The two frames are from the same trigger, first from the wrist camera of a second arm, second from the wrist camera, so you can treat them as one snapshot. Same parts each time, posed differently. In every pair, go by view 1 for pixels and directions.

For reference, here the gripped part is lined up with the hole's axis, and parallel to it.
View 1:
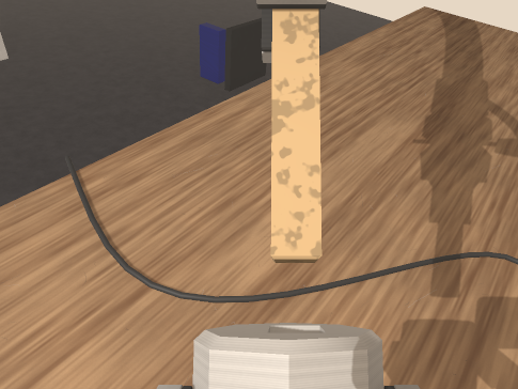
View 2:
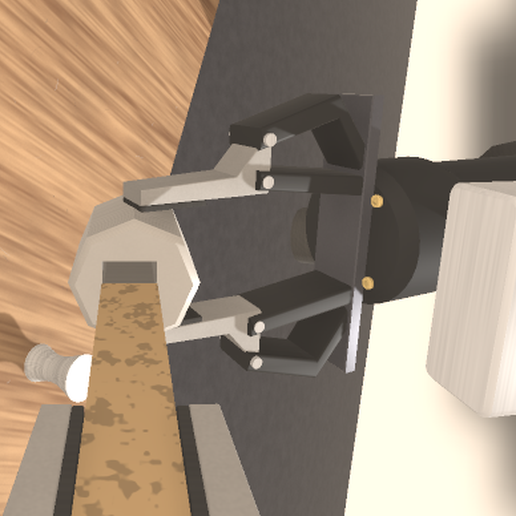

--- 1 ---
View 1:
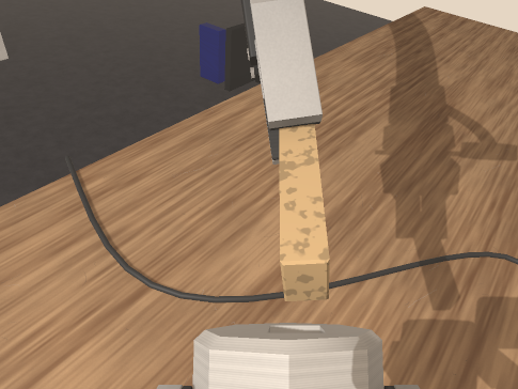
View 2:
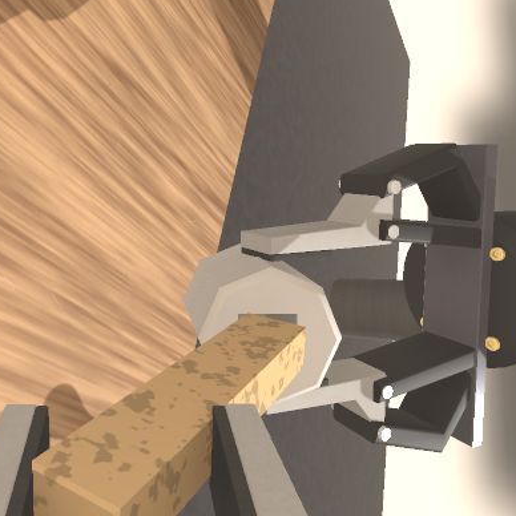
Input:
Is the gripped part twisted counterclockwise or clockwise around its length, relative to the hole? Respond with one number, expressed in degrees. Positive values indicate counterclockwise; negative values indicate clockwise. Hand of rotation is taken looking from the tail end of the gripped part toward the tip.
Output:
-3
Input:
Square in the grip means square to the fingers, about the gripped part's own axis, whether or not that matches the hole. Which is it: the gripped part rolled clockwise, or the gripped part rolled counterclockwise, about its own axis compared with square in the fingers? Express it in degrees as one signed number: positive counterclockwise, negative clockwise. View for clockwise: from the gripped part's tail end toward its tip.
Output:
-3
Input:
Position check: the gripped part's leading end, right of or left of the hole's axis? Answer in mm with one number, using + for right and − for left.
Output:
2
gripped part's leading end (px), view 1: (305, 283)
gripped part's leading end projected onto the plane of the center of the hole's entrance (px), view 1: (306, 328)

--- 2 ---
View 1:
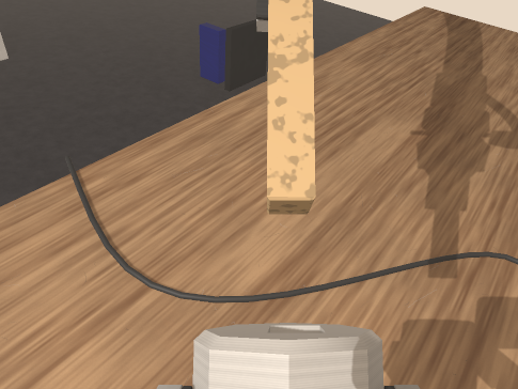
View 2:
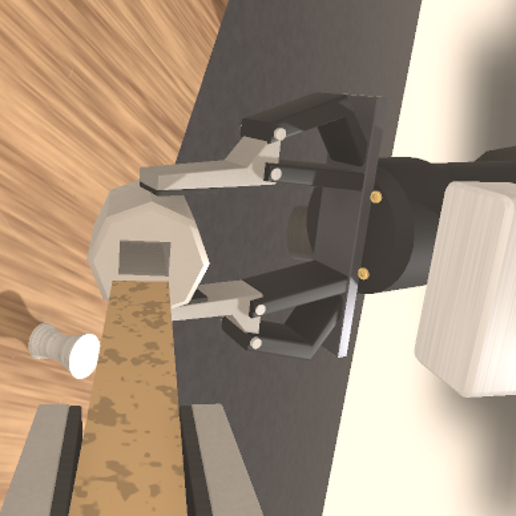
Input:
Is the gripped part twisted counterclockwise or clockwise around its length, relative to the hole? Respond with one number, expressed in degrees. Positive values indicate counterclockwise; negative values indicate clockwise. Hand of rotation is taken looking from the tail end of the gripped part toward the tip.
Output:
3
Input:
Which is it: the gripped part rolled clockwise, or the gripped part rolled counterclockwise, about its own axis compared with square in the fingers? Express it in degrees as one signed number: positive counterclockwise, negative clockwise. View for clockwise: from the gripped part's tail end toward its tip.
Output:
0
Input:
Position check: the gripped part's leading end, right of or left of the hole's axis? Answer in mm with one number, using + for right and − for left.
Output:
-1
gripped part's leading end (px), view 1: (289, 207)
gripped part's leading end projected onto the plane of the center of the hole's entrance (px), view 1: (289, 328)

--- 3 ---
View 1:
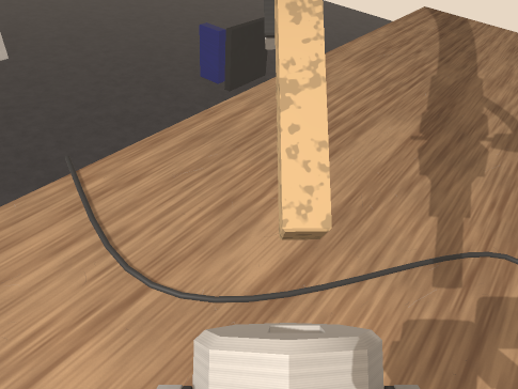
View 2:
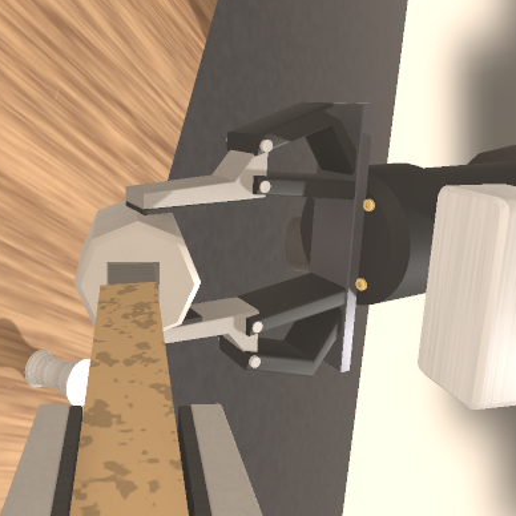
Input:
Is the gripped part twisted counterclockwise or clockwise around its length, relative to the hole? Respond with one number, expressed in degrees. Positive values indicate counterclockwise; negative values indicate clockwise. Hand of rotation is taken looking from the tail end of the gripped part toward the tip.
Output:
4
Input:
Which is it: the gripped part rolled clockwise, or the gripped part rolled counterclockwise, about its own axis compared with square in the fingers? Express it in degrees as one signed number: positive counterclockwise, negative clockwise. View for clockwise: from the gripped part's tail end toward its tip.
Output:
4
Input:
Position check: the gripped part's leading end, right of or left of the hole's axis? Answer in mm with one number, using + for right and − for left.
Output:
2
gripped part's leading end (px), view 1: (303, 235)
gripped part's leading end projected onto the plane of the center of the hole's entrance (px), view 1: (304, 328)
